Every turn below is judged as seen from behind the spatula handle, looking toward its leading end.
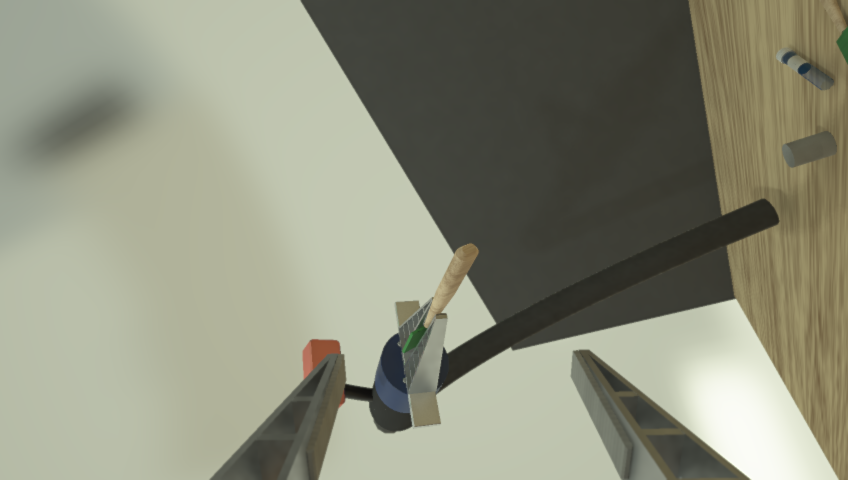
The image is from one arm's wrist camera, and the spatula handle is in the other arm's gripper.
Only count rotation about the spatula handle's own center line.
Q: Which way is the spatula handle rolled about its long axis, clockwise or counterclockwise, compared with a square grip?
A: Clockwise
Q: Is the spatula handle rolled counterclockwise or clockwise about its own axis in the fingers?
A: Clockwise
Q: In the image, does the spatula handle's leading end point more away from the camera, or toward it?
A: Toward
